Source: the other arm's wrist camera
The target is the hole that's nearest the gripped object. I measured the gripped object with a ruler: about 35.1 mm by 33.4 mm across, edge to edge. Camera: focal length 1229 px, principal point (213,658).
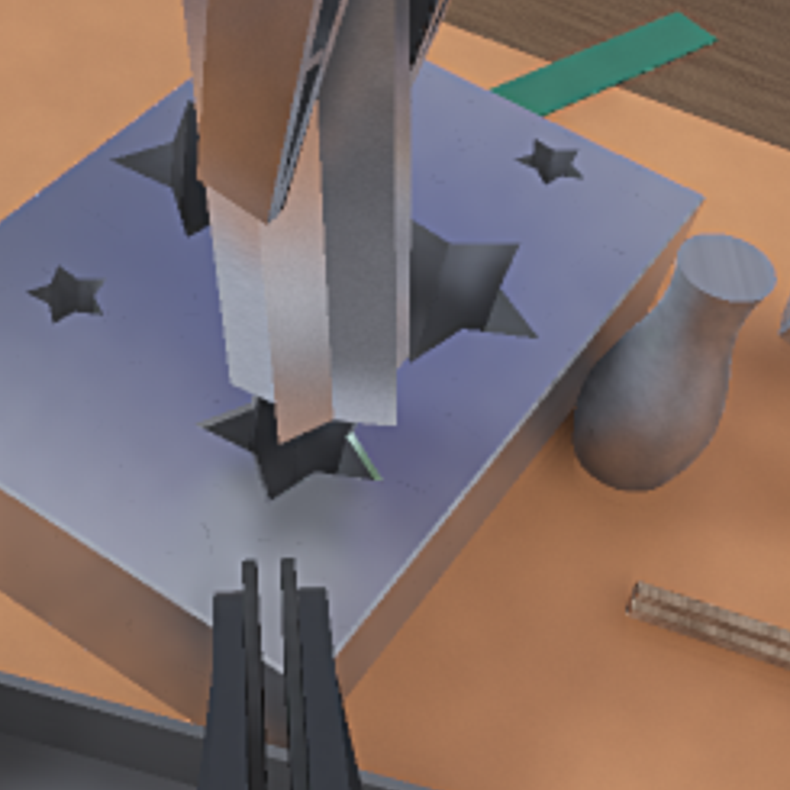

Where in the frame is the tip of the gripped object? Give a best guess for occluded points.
(325,391)
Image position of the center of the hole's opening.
(297,429)
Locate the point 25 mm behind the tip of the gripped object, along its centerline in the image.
(318,275)
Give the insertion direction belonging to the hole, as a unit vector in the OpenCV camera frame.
[-0.08, 0.52, 0.85]
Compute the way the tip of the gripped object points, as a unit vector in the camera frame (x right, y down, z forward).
[0.11, 0.66, 0.74]
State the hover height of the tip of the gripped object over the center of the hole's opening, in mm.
15.1
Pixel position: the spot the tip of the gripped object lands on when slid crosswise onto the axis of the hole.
(308,376)
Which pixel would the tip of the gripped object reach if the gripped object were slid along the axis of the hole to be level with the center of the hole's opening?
(312,444)
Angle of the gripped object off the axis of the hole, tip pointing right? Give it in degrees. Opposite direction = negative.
+13
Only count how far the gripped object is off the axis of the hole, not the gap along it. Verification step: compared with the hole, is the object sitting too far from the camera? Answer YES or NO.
NO
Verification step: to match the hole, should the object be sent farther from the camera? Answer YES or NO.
YES
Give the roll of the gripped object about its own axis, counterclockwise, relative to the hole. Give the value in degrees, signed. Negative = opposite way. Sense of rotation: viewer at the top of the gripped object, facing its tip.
-12
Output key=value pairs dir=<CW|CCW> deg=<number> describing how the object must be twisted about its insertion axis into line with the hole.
dir=CCW deg=12
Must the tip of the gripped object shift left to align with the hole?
yes
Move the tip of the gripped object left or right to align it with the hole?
left
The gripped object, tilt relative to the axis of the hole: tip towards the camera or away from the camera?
towards
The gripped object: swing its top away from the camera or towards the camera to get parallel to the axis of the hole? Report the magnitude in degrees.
8° towards
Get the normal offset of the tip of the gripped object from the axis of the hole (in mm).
4.8
